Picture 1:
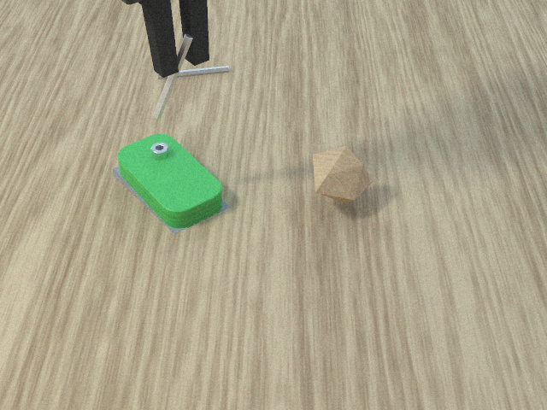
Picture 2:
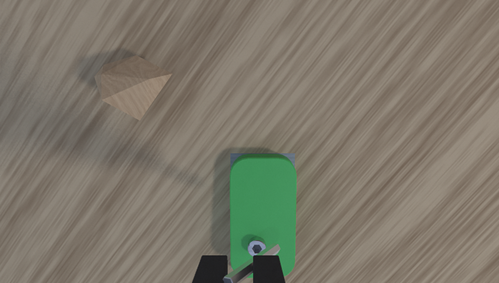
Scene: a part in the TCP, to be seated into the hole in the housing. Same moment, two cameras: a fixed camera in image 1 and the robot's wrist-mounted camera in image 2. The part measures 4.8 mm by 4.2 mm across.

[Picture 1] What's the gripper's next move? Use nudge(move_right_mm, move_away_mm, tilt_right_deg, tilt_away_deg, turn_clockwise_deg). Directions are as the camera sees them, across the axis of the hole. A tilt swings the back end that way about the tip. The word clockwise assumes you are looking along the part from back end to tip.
nudge(-0.3, 18.1, -23, -1, 0)
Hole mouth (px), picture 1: (159, 147)
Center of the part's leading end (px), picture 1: (156, 116)
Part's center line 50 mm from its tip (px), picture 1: (187, 39)
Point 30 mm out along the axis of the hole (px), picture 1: (155, 105)
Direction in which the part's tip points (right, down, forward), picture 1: [-0.39, 0.73, 0.56]
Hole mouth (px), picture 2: (256, 249)
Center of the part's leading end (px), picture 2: (275, 247)
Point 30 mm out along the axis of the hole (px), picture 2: (257, 275)
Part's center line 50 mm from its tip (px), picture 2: (229, 281)
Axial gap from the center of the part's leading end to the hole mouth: 35.6 mm
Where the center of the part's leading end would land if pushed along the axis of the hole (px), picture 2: (271, 221)
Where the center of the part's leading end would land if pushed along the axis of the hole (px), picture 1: (162, 166)
